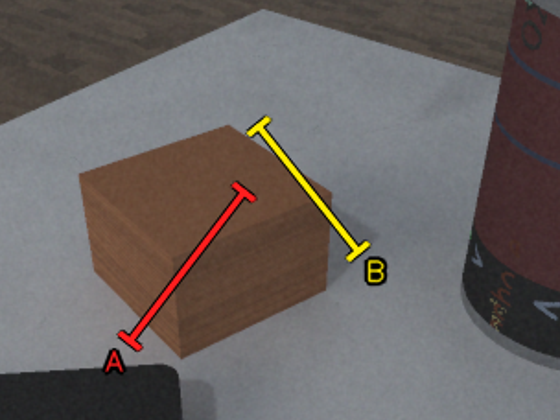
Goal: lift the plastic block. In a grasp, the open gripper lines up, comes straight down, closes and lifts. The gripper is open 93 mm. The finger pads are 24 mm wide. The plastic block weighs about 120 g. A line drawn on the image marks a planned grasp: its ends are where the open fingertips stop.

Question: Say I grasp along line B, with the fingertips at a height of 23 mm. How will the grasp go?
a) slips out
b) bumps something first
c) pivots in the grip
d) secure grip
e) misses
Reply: a
